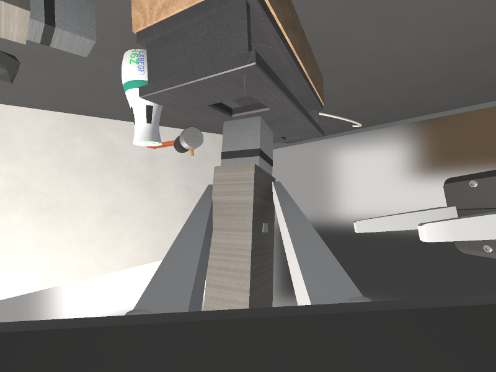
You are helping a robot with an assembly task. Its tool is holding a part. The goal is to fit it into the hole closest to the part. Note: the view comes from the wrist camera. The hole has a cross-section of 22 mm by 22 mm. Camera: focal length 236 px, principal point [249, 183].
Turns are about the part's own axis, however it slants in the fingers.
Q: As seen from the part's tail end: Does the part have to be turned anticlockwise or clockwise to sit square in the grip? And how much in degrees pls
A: clockwise, 24 deg
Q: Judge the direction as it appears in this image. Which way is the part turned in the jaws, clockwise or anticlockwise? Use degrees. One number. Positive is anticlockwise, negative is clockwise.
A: 24
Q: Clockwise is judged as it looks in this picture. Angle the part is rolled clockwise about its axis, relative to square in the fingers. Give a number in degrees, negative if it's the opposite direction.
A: -24
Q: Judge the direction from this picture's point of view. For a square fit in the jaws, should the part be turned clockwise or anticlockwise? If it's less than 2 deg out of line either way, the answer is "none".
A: clockwise
